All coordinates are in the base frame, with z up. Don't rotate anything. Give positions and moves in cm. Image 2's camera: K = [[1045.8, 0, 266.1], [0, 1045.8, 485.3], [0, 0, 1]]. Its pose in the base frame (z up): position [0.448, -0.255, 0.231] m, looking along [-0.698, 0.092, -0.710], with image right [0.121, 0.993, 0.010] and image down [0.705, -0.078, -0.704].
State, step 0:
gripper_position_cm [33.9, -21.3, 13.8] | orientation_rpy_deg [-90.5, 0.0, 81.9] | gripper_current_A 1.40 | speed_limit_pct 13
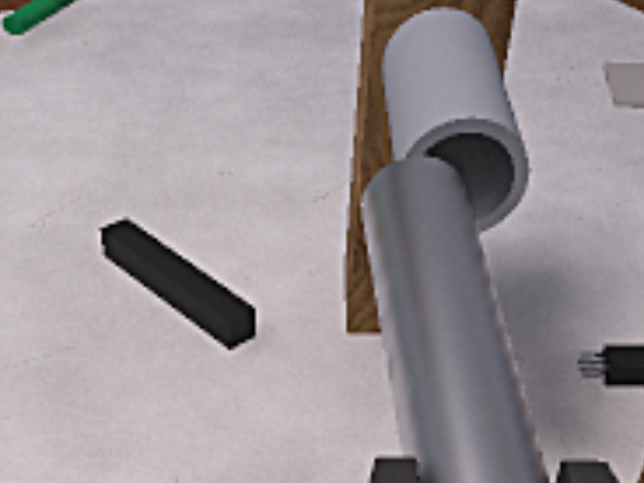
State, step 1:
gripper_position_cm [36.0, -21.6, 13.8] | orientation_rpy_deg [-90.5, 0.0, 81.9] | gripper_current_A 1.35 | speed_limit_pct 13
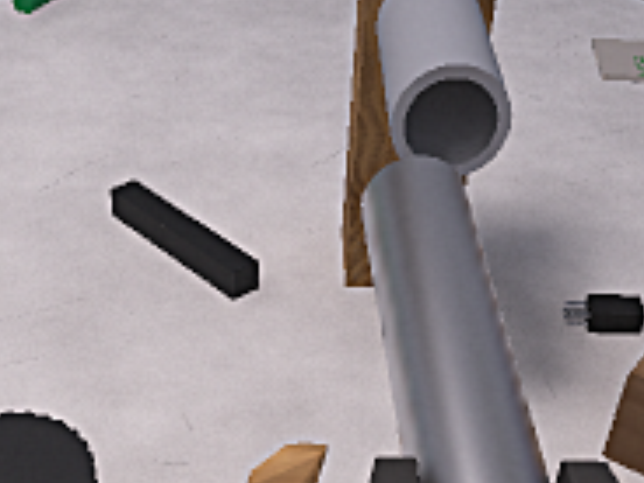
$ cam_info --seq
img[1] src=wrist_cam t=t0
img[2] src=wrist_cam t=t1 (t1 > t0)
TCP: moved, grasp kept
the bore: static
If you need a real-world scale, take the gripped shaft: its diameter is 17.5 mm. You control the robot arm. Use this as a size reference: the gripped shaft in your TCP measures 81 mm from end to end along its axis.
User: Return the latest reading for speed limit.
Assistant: 13%
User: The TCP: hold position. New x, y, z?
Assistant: [36.0, -21.6, 13.8]
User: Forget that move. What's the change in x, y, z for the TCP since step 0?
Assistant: [2.1, -0.3, 0.0]
